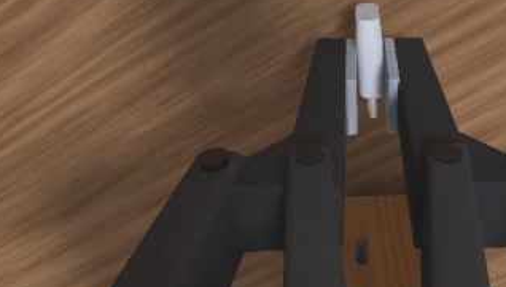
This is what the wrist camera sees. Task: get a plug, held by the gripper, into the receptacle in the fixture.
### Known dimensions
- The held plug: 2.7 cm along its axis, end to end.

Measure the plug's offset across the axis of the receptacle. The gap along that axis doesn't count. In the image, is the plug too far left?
No
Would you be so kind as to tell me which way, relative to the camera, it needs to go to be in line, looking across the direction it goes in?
Toward the camera
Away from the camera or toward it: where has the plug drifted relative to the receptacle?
Away from it
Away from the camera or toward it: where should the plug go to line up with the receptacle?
Toward it
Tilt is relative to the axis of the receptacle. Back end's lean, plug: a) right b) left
b
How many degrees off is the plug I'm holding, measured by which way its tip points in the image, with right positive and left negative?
3°
